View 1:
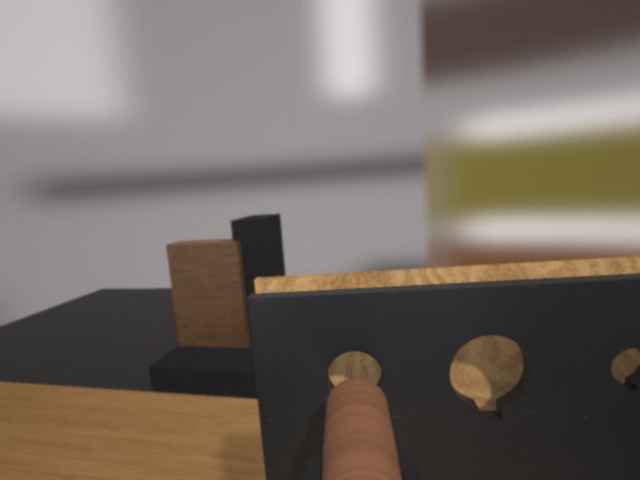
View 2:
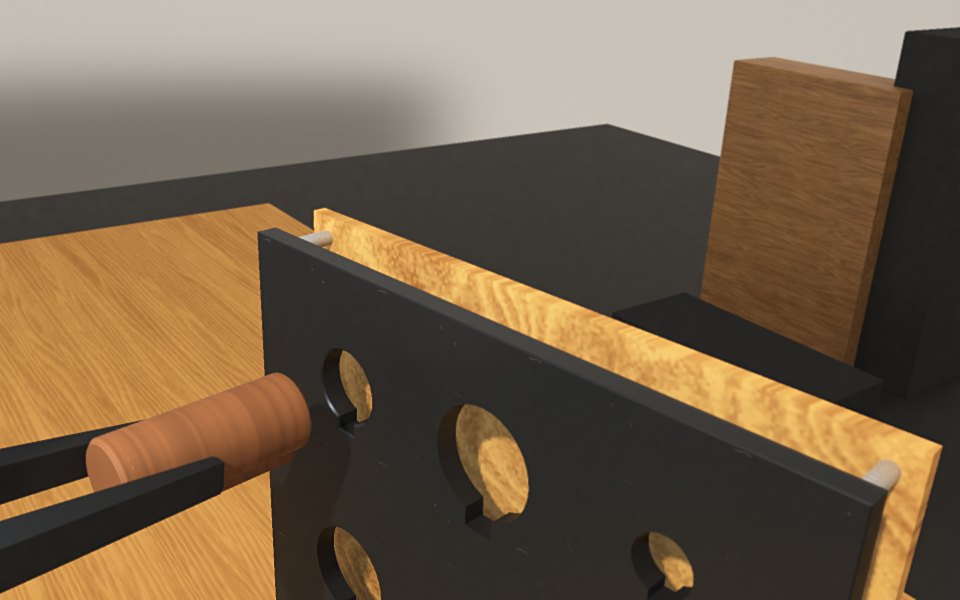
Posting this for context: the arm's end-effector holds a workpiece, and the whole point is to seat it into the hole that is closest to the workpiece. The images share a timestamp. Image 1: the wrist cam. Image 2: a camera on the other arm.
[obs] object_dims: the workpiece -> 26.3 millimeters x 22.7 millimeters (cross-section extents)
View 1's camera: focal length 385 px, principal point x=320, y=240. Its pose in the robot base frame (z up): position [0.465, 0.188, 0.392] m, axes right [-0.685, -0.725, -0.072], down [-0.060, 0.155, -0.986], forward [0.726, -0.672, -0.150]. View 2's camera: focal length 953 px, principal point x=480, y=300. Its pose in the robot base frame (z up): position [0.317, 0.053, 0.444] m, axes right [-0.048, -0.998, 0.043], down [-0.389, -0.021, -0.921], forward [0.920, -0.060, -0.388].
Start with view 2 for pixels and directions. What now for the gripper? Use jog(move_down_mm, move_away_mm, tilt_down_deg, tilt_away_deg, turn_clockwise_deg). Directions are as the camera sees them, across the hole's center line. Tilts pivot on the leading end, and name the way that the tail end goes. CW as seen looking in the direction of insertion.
jog(0.1, 0.1, 0, 0, 0)
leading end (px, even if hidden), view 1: x=356, y=404
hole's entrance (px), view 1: x=355, y=378
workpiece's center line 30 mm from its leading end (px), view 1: x=360, y=462
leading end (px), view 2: x=290, y=409
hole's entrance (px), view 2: x=345, y=387
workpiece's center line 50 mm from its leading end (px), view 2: x=124, y=475
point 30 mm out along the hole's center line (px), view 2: x=260, y=421
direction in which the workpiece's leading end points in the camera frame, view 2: [0.69, -0.25, 0.67]
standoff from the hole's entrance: 19.9 mm
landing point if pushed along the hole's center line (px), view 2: x=345, y=387
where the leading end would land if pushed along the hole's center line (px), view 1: x=355, y=377
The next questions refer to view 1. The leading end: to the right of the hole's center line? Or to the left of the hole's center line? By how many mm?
0.0 mm
